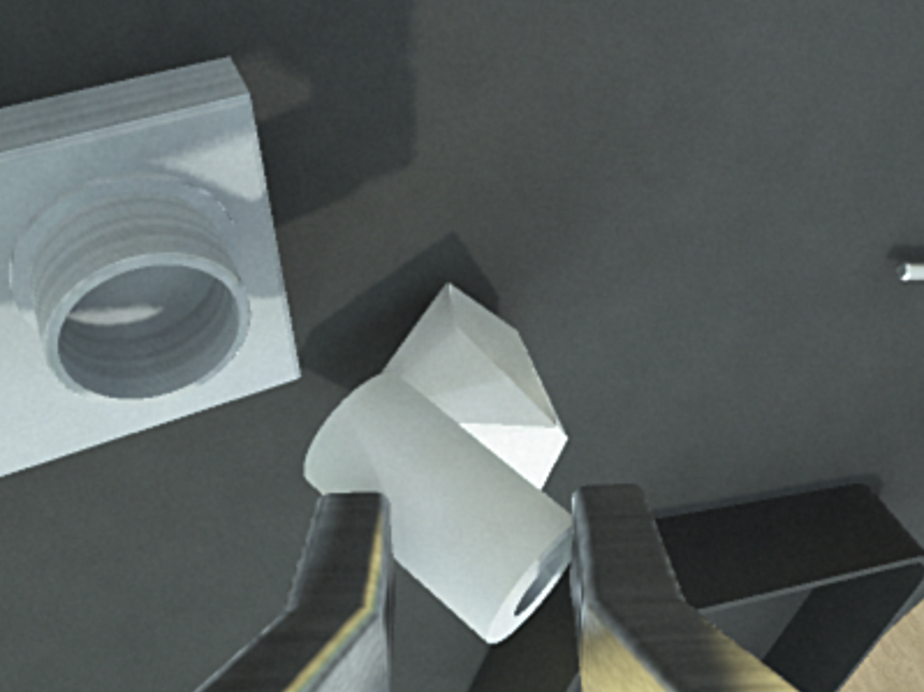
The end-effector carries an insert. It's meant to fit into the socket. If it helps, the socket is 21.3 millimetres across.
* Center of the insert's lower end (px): [355, 428]
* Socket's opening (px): [152, 334]
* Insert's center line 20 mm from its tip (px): [474, 529]
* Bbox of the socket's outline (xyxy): [58, 264, 239, 399]
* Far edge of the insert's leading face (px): [358, 459]
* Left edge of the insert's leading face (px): [305, 476]
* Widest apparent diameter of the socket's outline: 186 px
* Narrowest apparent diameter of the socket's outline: 128 px
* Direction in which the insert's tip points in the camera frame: [-0.76, -0.55, 0.36]
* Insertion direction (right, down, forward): [-0.43, -0.61, 0.67]
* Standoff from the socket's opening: 14 mm
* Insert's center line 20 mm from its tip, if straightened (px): [414, 553]
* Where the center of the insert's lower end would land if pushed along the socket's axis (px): [318, 351]
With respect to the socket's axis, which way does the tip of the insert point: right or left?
Left
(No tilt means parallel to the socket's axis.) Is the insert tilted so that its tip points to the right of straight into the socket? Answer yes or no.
no
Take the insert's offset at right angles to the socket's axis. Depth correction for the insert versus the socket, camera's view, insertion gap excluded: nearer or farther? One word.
nearer
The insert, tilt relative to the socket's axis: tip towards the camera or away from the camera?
Towards
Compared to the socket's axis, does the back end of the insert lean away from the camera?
Yes
